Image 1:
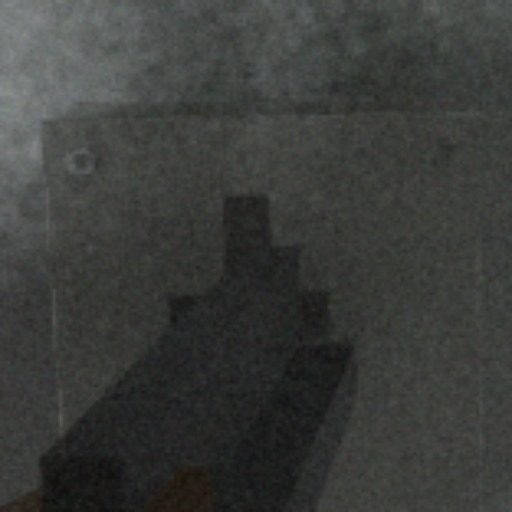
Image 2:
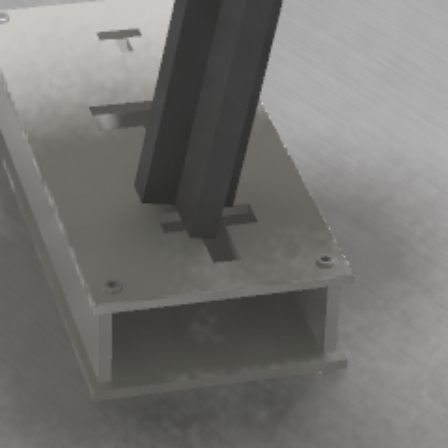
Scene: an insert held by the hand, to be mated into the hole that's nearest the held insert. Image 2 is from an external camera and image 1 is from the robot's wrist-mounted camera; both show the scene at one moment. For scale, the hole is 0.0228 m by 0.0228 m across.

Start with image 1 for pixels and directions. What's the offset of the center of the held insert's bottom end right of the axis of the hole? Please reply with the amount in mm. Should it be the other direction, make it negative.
4.0
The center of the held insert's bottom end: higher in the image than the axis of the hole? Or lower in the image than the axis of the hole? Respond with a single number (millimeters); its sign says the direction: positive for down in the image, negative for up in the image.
7.0
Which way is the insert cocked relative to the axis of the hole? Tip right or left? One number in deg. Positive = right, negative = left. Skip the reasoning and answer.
10
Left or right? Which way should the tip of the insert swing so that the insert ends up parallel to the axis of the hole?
left
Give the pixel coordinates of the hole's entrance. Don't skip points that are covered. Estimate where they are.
(248, 272)
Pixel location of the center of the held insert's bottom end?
(277, 322)
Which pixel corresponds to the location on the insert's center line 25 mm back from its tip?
(240, 375)
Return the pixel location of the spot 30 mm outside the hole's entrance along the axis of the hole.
(241, 326)
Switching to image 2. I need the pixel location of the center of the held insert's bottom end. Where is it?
(190, 212)
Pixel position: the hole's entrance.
(214, 234)
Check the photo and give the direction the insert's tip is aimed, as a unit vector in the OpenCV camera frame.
[-0.21, 0.80, 0.56]
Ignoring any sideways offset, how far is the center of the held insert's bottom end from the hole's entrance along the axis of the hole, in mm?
2.2 mm
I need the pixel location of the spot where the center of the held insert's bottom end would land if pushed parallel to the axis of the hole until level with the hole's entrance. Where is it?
(190, 220)
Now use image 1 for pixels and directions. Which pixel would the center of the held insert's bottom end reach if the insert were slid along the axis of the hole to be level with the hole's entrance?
(278, 318)
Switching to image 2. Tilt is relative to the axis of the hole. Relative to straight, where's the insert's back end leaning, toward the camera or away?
It's leaning away from the camera.
